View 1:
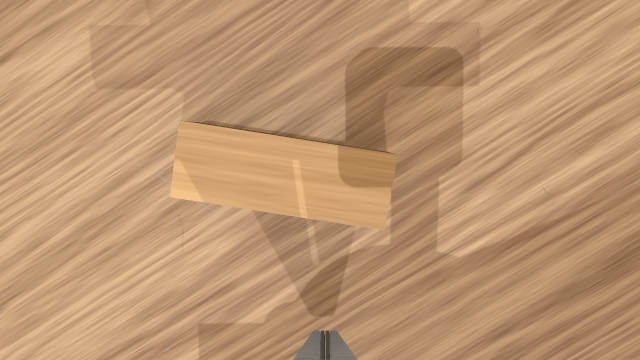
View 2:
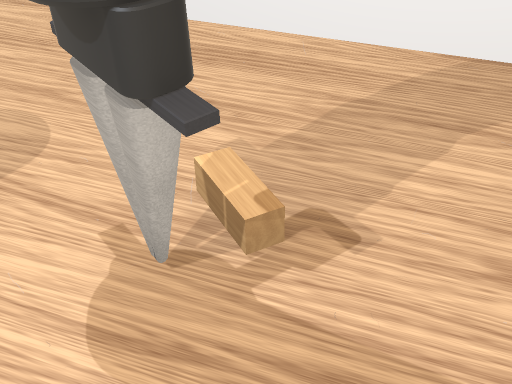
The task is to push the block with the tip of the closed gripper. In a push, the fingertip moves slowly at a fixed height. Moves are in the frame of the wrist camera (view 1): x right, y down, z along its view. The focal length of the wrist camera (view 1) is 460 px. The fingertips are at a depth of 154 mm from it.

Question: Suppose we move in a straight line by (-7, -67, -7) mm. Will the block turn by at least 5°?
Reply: Yes.

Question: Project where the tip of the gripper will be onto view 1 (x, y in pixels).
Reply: (304, 133)

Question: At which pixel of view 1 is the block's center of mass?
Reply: (286, 172)

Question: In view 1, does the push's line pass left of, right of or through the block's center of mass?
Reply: Right of it
